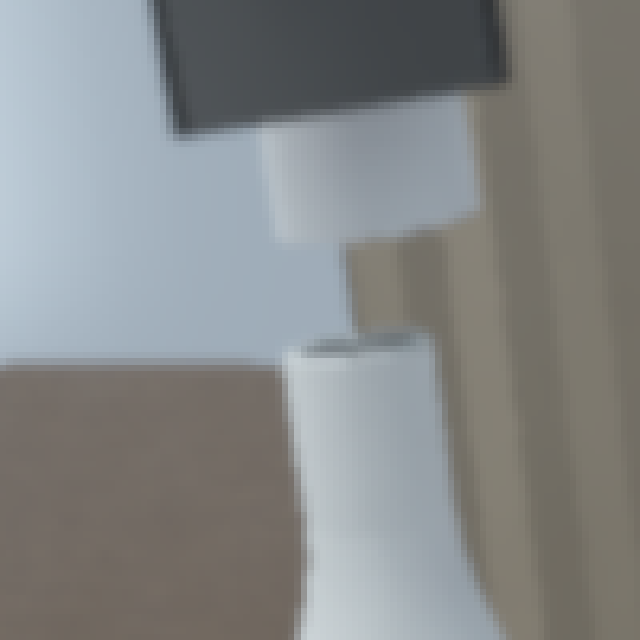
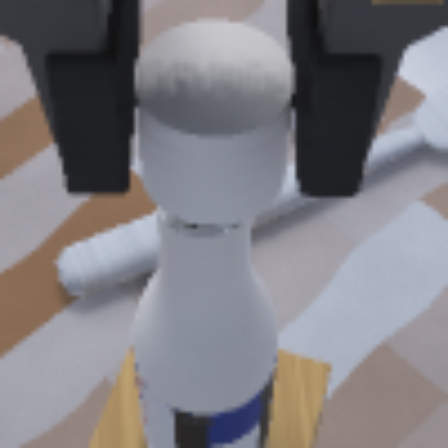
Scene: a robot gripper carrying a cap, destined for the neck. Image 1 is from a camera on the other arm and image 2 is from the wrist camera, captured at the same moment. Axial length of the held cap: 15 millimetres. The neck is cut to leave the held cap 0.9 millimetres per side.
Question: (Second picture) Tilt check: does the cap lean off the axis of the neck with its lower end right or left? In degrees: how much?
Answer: 0°
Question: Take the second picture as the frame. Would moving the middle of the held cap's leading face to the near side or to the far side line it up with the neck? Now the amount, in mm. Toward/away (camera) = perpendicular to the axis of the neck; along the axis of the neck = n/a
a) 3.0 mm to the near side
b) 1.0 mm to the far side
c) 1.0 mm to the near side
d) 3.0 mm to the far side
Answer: d
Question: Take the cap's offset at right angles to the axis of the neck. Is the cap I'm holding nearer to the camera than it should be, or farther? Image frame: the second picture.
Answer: It's nearer than it should be.
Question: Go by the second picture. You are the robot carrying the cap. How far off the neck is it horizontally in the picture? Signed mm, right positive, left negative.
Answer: +1.1 mm
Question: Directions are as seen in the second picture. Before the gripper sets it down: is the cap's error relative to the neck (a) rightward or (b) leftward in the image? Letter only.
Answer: a
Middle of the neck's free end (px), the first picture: (356, 345)
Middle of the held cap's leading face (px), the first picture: (378, 224)
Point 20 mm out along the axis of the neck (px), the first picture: (323, 103)
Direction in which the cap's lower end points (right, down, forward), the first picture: [0.17, 0.97, 0.18]
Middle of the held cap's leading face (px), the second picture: (213, 168)
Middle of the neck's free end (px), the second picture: (204, 195)
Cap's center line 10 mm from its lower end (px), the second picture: (213, 110)
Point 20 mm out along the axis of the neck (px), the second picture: (203, 87)
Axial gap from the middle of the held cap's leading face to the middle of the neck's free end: 9.5 mm
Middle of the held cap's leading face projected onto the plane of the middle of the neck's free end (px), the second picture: (213, 215)
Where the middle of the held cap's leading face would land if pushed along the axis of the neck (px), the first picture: (393, 338)
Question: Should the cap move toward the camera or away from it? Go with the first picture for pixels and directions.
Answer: toward
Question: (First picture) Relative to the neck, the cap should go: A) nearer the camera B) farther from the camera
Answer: A
